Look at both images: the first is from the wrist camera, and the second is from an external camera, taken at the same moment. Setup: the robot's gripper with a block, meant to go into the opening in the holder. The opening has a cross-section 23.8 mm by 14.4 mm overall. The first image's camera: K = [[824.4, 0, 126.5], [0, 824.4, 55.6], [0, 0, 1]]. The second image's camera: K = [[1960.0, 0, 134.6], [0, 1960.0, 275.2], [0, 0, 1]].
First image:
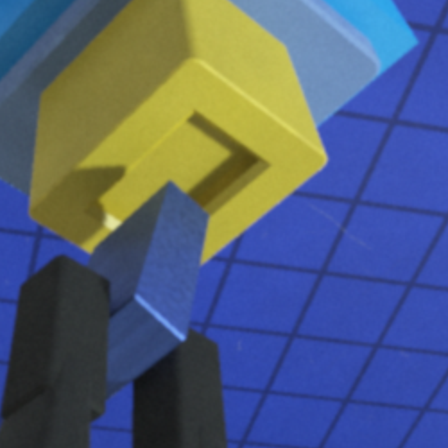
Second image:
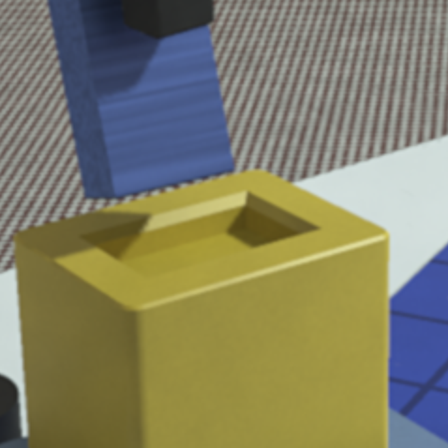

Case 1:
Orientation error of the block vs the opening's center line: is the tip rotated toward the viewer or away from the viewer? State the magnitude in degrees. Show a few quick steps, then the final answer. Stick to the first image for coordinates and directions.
Tip at (151, 230)
20 mm back along its center line: (126, 310)
If it were straight, that would be at (159, 337)
The difference has a component of 24.0 px toward the viewer
At about 5.13 px/mm, that's 24.0 / 5.13 = 4.7 mm
Its tail end leans asin(4.7 / 20) = 14° that way, so its tip points away from the viewer
Final answer: Away, 14 deg
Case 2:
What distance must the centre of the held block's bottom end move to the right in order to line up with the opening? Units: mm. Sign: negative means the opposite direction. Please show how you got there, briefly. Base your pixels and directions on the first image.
Tip at (151, 230), opening at (175, 188)
Gap along the axis ≈ 6.9 mm
Pushed straight in, it lands at (148, 200)
Its miss has a component of 28.0 px to the left
Scale that way ≈ 6.25 px/mm
Offset = 28.0 / 6.25 = 4.5 mm
Final answer: 4.5
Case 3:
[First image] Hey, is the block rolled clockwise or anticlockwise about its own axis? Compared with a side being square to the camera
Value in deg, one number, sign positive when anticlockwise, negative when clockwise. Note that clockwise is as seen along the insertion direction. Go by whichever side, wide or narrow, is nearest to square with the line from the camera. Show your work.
Across its tip, its midline runs from (131, 213) to (170, 248)
Square to the camera, that would run from (125, 222) to (176, 239)
So it's rolled about 27° clockwise
Final answer: -27
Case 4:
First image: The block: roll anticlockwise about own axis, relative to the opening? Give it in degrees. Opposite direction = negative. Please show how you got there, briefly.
Across its tip, its midline runs from (131, 213) to (170, 248)
Matched to the opening, that would run from (131, 213) to (170, 248)
So it's rolled about 0°
Final answer: 0
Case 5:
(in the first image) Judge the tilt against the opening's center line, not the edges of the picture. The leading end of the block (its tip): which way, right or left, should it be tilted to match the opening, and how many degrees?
Left, 11°
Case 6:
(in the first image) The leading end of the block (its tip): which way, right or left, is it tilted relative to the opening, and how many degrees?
Right, 11°
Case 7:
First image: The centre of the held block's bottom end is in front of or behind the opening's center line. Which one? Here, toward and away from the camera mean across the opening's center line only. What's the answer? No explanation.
Behind
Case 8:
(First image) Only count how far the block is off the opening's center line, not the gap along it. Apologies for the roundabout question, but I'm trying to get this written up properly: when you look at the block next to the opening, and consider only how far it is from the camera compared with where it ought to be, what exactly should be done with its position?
Move it closer to the camera
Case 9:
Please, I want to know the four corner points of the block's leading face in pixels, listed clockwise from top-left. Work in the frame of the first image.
(94, 246), (170, 178), (209, 214), (132, 280)
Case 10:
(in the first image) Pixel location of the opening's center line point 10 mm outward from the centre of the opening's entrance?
(180, 232)
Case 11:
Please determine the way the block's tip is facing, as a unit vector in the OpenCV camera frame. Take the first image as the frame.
[0.19, -0.32, 0.93]
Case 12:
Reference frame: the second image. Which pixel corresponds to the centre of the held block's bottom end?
(160, 186)
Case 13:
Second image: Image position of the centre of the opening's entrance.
(199, 232)
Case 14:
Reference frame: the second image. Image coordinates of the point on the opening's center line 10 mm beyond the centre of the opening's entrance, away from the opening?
(197, 159)
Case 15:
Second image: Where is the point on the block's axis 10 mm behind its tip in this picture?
(146, 108)
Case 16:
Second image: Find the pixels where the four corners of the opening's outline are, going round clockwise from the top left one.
(91, 236), (244, 195), (307, 227), (150, 272)
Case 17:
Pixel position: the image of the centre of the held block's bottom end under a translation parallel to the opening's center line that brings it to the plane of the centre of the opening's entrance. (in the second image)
(162, 236)
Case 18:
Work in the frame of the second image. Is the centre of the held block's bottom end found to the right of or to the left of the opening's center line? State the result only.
Left
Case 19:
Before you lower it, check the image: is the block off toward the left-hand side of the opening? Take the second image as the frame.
Yes
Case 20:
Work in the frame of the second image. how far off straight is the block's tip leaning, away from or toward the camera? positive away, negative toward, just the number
-16°
